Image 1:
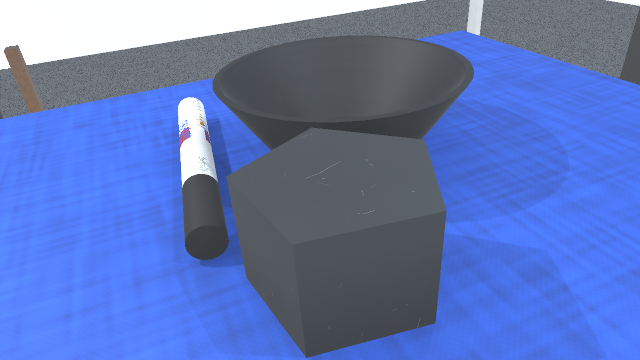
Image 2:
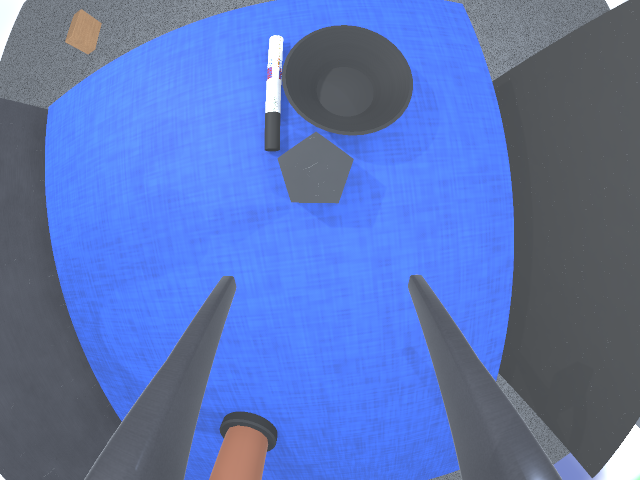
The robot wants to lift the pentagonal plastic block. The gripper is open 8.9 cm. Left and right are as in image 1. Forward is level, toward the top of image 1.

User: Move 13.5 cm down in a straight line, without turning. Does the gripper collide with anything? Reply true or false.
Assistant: false
